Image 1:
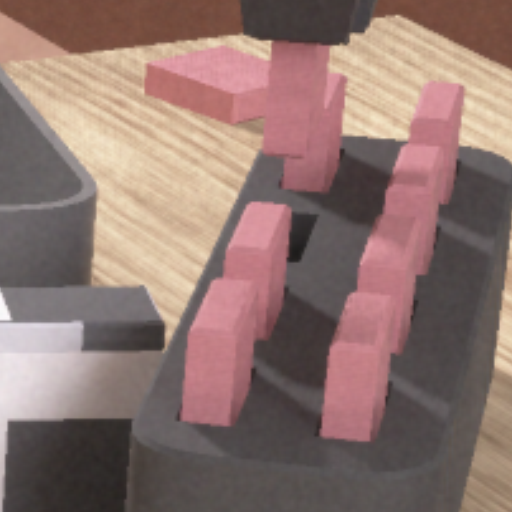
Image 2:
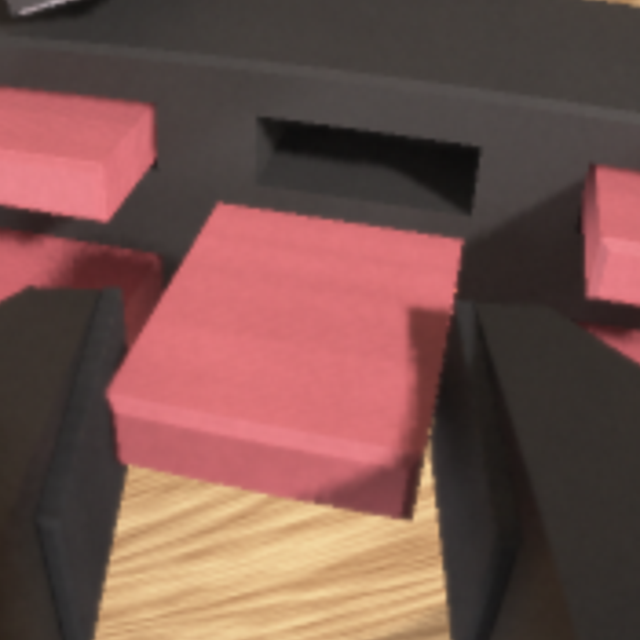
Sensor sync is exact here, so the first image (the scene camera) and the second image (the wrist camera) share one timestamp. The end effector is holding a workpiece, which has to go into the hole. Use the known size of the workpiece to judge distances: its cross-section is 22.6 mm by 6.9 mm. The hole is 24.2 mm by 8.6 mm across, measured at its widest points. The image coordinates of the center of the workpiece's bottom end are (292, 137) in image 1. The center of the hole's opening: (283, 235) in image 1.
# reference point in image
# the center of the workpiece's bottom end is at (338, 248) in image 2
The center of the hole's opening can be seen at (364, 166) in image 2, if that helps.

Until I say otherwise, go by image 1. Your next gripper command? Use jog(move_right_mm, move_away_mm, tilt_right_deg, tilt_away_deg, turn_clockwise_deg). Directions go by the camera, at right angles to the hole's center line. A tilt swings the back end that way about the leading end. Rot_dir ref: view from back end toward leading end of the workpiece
jog(0.0, -0.3, 0, 0, 0)
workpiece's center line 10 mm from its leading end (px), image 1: (298, 78)
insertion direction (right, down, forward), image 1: [0.01, 0.88, 0.48]
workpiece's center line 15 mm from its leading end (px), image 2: (302, 346)
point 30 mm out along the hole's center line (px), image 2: (303, 333)
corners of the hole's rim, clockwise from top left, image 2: (255, 115), (481, 146), (471, 216), (254, 184)
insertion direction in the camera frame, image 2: [0.25, -0.51, 0.82]
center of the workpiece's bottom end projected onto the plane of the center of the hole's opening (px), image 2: (367, 166)
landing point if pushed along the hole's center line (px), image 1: (283, 235)
